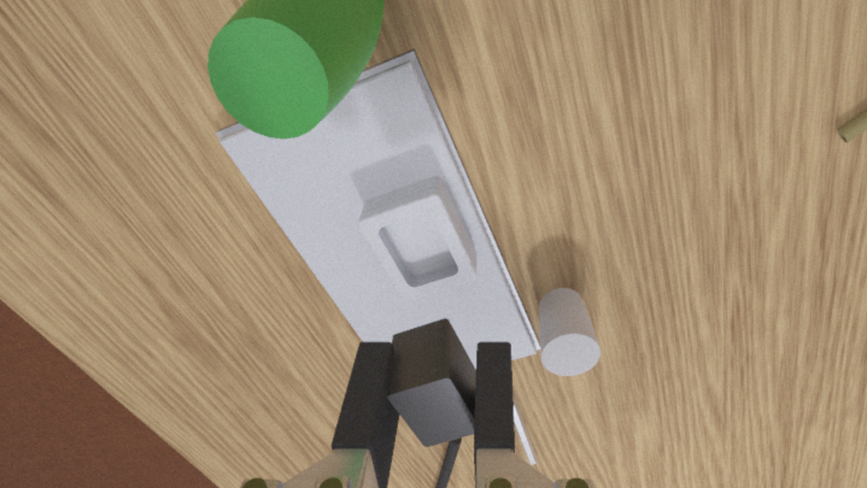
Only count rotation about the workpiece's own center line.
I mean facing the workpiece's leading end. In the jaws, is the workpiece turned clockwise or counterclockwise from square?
Clockwise
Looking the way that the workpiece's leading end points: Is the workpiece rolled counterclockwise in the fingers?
Yes
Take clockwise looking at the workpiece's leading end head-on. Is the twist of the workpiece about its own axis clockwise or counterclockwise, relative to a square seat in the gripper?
Clockwise
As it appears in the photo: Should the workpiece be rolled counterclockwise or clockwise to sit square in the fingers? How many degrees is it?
19° clockwise
